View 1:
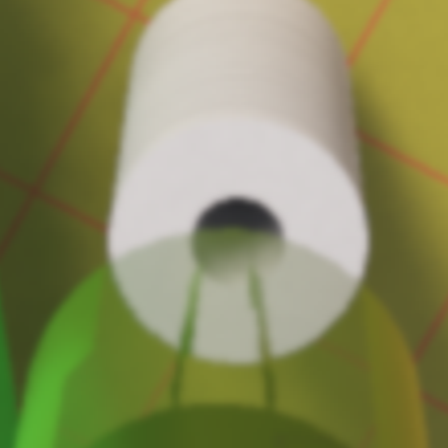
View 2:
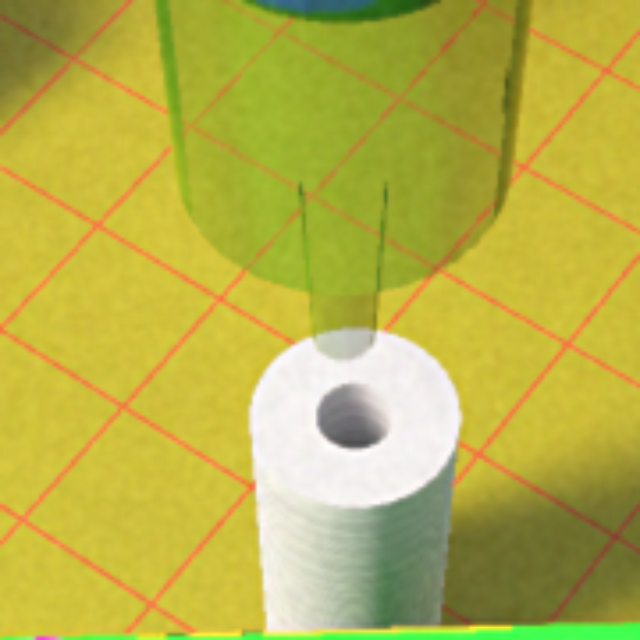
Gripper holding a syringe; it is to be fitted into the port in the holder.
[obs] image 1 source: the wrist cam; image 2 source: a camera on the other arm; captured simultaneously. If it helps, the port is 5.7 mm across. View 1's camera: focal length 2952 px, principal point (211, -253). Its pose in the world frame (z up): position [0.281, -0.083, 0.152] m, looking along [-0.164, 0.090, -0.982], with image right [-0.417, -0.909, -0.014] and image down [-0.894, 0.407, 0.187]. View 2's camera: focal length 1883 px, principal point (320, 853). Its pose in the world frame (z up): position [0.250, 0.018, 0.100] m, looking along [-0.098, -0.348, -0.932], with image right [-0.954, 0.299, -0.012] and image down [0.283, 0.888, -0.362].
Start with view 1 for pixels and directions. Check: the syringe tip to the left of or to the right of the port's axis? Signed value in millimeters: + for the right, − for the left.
-0.6

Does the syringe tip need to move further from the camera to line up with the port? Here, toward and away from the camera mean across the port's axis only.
yes

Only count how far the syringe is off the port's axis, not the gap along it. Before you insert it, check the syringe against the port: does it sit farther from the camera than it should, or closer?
Closer

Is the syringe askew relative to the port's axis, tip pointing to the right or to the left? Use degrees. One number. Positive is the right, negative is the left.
0

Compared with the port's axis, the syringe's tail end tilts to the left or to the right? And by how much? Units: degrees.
0°
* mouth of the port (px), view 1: (238, 241)
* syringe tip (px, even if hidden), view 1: (226, 293)
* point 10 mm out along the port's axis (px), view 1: (237, 304)
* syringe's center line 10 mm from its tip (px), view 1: (224, 363)
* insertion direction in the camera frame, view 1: [0.01, -0.19, 0.98]
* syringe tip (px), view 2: (343, 334)
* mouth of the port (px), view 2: (355, 416)
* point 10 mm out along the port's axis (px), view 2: (356, 330)
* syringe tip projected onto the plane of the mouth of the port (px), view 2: (343, 422)
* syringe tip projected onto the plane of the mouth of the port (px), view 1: (227, 229)
